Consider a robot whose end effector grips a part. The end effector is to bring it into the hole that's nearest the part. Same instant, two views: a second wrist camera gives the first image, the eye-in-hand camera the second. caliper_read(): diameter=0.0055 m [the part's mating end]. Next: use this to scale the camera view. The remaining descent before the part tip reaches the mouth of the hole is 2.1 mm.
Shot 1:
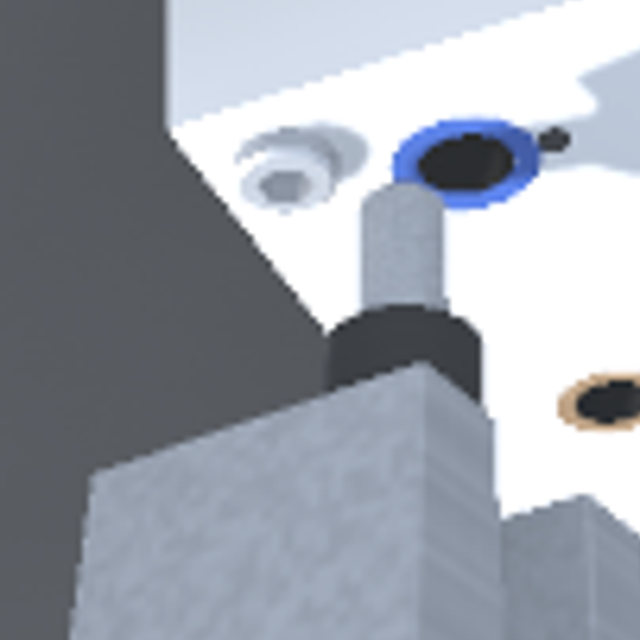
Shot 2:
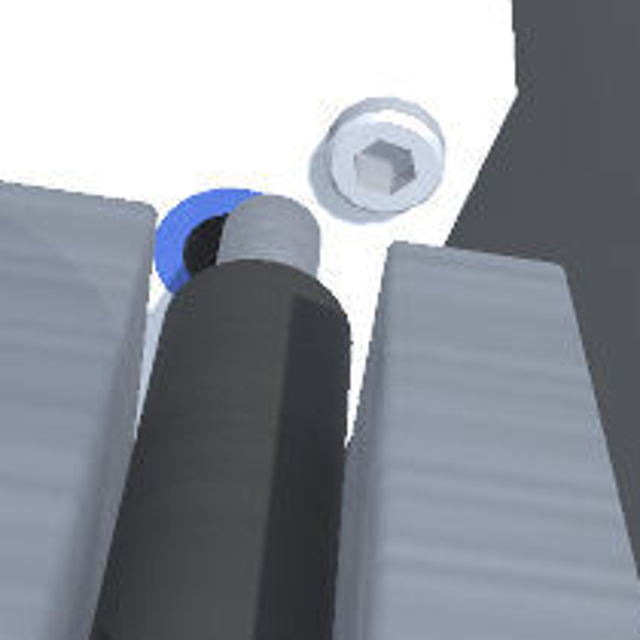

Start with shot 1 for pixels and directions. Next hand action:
Swing the part's tail end 4° right and 2° to the near side, pivoting on its tip. Shift the part 4.2 mm right. Then guide it straight in.
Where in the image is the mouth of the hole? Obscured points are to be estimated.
(466, 164)
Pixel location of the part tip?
(402, 198)
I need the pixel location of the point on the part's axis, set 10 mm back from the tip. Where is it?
(403, 333)
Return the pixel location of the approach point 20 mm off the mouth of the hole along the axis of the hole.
(495, 433)
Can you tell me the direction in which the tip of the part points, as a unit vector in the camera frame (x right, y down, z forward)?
[0.00, -0.80, 0.59]
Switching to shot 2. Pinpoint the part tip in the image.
(273, 229)
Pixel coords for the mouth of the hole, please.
(236, 257)
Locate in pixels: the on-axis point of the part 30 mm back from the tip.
(218, 598)
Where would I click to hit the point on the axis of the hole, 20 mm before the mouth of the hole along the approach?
(195, 495)
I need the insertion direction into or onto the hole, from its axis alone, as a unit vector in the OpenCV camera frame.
[0.02, -0.60, 0.80]
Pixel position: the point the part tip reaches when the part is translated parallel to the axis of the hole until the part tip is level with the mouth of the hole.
(276, 208)
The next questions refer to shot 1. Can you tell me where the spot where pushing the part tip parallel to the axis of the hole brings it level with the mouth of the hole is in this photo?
(400, 172)
